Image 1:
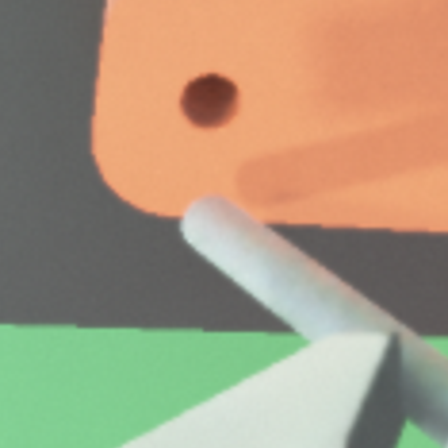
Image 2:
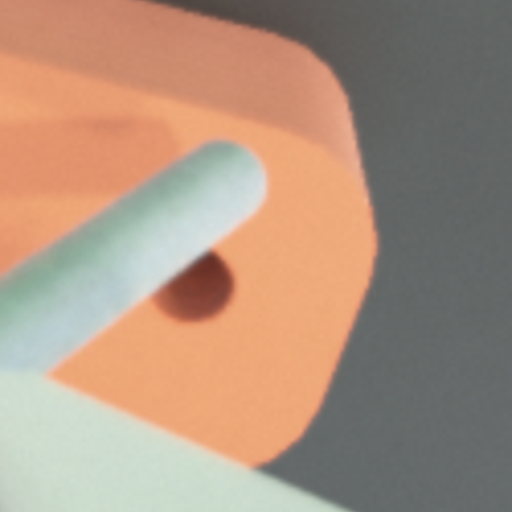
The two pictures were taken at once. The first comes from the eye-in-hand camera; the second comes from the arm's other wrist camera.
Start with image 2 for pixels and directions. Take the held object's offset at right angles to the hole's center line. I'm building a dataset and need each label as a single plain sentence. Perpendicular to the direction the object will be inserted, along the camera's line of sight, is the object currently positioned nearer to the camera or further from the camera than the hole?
It is positioned nearer to the camera.

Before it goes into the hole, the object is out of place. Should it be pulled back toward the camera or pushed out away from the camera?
Pushed out

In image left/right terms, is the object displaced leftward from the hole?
No

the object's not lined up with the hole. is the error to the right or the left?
to the right

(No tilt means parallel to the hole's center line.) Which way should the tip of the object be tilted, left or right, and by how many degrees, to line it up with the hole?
Left, 20 degrees

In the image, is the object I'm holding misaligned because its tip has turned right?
Yes
